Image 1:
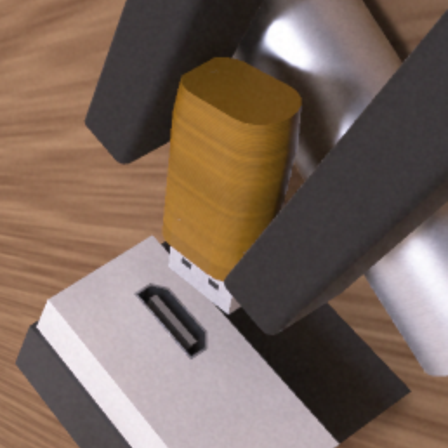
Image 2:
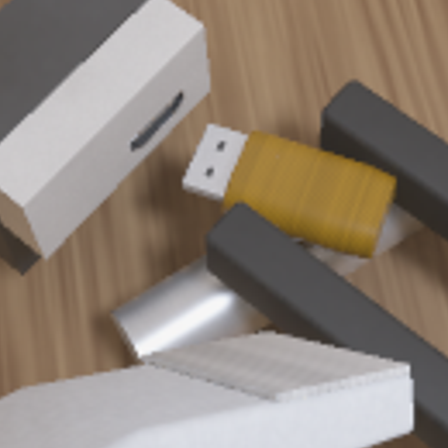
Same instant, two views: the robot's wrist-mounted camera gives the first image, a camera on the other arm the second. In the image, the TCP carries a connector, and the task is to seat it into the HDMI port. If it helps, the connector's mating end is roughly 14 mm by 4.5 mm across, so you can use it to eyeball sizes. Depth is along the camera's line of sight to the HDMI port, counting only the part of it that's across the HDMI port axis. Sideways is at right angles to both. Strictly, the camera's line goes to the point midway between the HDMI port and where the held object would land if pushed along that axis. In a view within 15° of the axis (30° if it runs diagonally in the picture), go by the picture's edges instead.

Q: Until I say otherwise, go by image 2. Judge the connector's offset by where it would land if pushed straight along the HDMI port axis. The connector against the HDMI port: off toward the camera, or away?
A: away

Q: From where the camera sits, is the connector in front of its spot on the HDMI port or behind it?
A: behind

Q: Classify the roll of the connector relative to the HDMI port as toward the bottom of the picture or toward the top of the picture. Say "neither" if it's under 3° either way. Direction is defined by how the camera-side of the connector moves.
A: neither

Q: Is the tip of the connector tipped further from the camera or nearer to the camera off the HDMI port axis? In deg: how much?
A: nearer, 5.1°

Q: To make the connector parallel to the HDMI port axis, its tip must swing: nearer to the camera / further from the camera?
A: further

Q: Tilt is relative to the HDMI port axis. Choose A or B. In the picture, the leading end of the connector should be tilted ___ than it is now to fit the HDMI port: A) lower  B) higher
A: B

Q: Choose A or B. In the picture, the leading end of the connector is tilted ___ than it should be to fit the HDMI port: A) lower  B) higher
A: A
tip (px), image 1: (207, 284)
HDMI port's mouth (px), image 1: (174, 317)
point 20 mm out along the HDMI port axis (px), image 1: (216, 264)
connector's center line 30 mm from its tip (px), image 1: (230, 142)
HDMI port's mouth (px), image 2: (157, 122)
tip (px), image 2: (195, 157)
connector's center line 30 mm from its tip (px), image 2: (340, 204)
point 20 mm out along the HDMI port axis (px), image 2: (234, 180)
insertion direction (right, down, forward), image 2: [-0.77, -0.54, 0.34]
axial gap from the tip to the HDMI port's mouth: 9.8 mm
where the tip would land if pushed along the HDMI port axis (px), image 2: (159, 129)
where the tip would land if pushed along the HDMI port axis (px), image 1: (187, 309)
